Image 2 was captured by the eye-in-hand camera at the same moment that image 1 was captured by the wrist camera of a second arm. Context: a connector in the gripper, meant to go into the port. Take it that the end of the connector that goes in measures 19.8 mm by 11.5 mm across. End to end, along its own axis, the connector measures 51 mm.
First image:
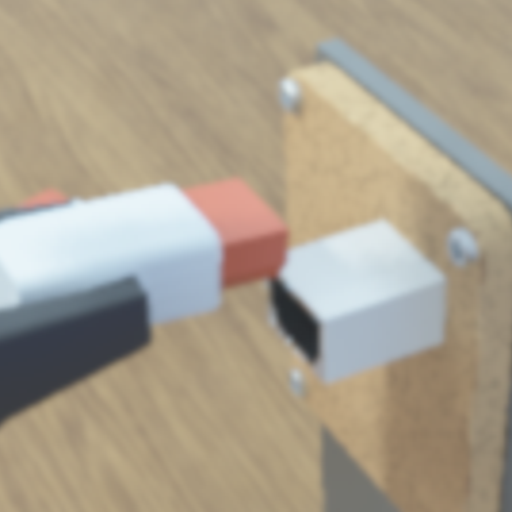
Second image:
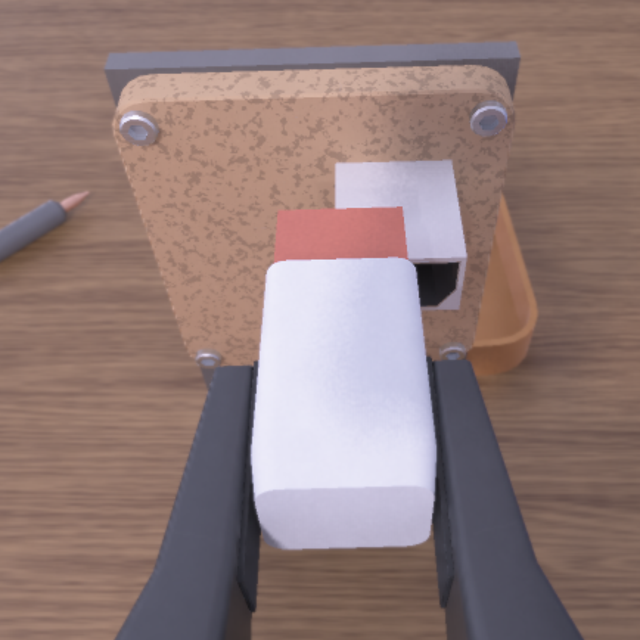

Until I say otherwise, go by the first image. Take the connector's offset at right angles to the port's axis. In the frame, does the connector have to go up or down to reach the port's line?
It has to go down in the frame.

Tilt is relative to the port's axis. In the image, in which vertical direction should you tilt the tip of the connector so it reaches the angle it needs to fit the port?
Up

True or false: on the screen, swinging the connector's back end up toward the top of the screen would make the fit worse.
True

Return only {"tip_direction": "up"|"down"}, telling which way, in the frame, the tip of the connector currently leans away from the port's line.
{"tip_direction": "down"}

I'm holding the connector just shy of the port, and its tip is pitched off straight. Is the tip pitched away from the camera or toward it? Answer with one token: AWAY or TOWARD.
AWAY
